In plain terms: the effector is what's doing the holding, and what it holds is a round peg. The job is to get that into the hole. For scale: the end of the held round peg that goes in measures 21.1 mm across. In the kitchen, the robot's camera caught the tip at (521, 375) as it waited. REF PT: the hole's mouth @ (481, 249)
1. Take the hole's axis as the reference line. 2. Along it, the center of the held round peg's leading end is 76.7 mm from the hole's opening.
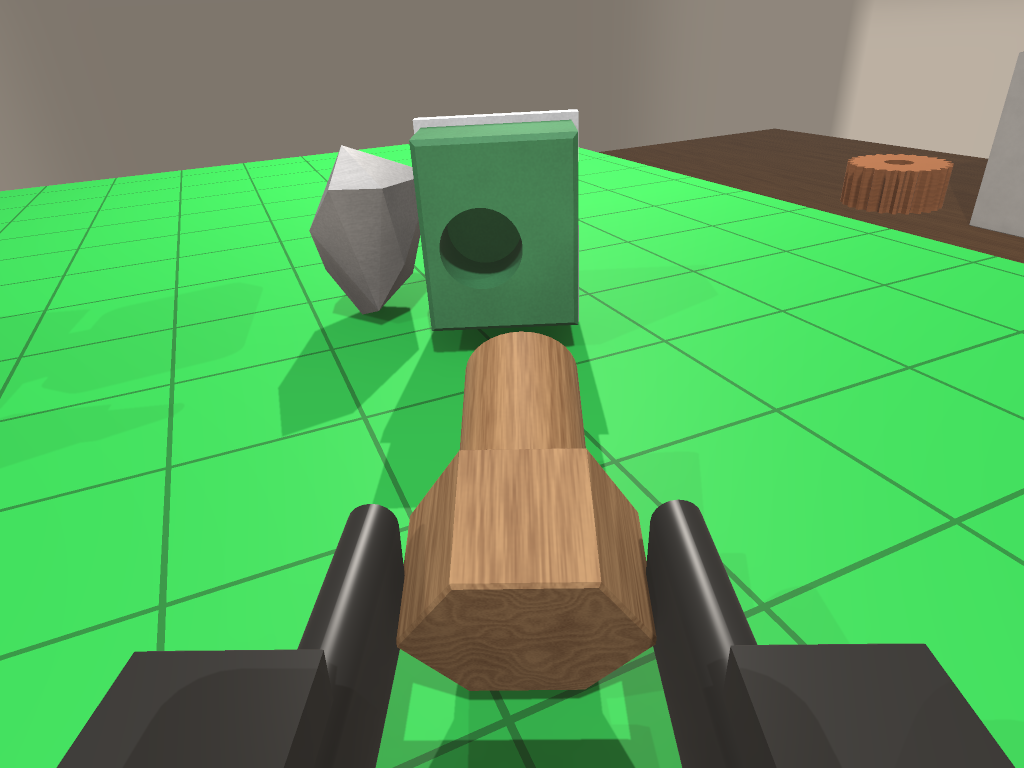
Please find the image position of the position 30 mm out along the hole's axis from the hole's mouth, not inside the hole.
(475, 285)
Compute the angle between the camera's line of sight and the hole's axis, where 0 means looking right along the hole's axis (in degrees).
17°
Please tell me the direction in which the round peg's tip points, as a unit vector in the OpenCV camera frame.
[0.00, -0.69, 0.72]
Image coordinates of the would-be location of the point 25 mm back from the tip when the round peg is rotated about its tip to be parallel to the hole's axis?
(522, 450)
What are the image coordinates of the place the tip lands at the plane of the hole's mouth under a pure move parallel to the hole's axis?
(519, 251)
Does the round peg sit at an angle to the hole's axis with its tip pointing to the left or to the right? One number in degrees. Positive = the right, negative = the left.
-1
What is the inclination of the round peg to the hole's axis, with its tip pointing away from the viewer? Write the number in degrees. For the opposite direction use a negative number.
-15
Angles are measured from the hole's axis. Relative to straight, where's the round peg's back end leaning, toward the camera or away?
It's leaning away from the camera.
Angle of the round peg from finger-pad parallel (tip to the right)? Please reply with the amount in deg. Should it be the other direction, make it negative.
0
